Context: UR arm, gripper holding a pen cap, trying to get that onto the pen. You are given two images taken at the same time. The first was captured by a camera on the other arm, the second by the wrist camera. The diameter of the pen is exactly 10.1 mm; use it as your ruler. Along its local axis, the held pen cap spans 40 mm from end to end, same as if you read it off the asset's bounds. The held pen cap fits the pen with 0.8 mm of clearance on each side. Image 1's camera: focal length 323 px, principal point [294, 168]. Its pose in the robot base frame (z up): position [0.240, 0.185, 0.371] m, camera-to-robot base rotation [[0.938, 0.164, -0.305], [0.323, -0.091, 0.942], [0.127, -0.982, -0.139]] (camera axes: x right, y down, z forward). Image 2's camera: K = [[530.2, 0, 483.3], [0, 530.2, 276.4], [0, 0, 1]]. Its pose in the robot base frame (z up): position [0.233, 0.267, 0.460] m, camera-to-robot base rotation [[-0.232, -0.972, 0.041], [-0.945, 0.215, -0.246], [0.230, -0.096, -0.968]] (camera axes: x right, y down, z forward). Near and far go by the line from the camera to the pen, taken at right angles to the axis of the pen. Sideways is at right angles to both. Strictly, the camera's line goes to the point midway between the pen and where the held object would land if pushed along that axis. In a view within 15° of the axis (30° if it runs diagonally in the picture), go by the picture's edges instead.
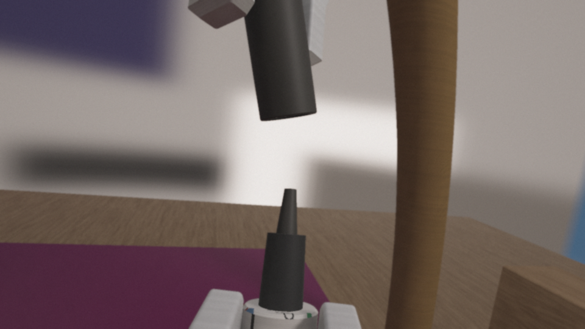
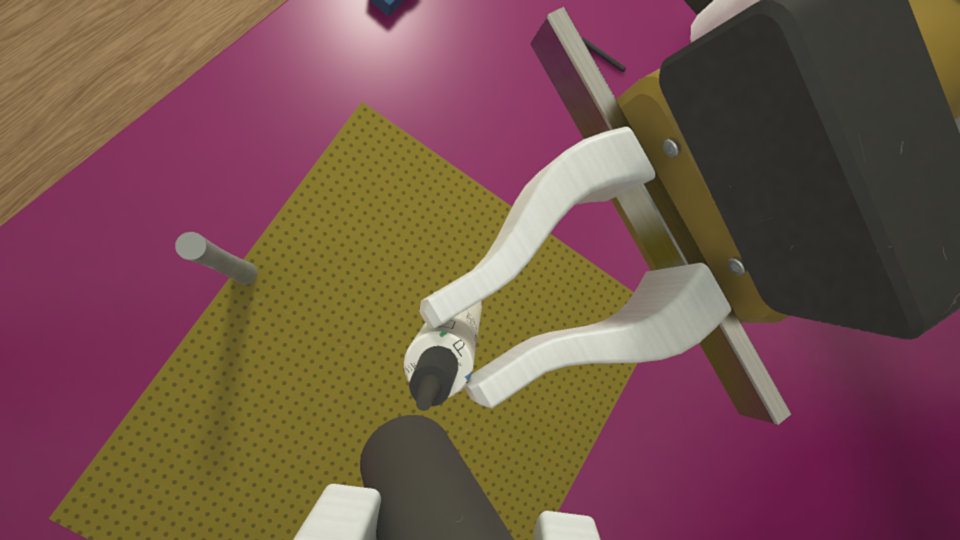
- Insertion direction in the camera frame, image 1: [-0.08, 0.98, -0.18]
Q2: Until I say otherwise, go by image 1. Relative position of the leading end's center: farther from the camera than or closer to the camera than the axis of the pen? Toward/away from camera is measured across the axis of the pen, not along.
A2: Farther
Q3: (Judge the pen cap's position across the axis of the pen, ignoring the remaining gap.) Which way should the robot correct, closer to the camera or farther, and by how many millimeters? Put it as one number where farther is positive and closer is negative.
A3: -1.5 mm
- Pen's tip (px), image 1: [290, 189]
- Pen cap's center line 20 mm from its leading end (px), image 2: [438, 532]
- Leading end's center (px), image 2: [406, 458]
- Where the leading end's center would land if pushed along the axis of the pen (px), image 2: [422, 415]
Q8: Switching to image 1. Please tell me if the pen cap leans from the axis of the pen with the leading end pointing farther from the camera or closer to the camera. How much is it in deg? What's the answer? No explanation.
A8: Farther, 16.5 degrees
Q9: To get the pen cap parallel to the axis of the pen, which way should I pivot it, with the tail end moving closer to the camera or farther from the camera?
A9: Farther
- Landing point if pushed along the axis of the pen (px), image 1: [282, 189]
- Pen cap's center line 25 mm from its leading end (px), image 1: [274, 16]
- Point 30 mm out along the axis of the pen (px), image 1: [300, 73]
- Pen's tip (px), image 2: [423, 403]
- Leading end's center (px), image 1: [288, 117]
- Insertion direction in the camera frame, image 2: [0.02, -0.11, 0.99]
